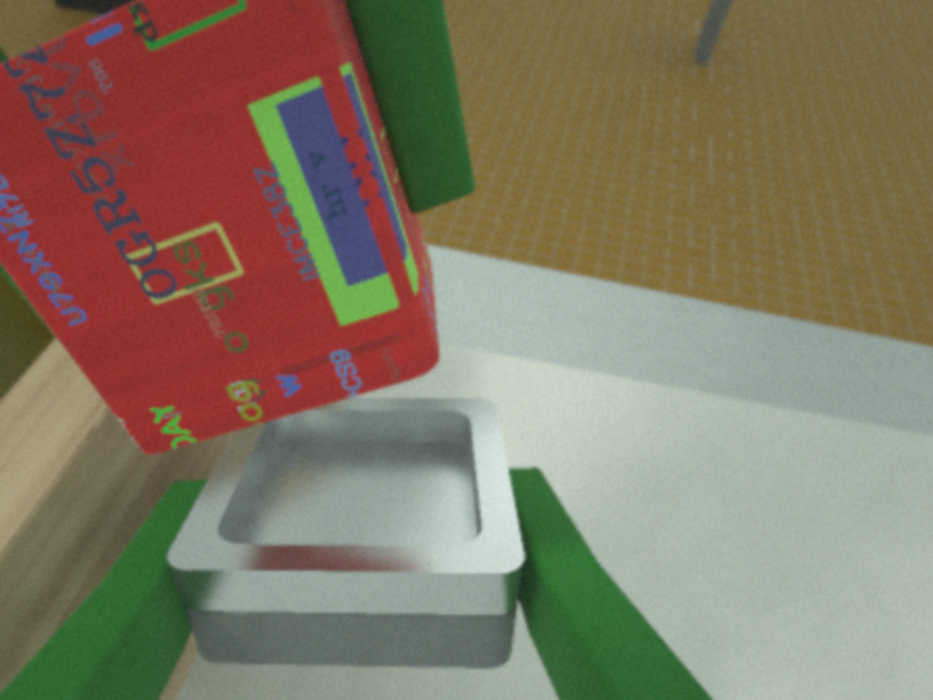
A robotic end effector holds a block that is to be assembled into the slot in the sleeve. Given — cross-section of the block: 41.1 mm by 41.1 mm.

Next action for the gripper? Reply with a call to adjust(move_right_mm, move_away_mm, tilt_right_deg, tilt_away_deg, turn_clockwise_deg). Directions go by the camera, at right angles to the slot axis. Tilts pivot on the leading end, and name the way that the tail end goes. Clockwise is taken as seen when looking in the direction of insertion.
adjust(7.2, 8.6, 17, 0, 1)

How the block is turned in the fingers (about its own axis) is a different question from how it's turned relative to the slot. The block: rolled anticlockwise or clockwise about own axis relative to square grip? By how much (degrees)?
3° clockwise

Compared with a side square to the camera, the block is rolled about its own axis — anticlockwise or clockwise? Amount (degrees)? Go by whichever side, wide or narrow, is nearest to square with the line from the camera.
19° clockwise

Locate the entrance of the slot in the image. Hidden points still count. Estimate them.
(359,466)

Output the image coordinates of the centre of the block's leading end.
(303,344)

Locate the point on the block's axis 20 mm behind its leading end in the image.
(239,209)

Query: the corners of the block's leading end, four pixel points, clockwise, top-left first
(218,327), (431,257), (441,372), (133,461)

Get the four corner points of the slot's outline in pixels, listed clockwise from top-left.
(271,410), (469,410), (484,546), (209,543)

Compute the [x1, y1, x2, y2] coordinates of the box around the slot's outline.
[209, 410, 484, 546]

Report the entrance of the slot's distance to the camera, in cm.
11.1 cm

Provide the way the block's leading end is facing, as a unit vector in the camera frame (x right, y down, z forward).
[0.31, 0.76, 0.57]

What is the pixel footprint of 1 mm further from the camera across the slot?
2.9

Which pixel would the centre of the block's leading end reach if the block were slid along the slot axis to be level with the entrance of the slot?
(323,497)
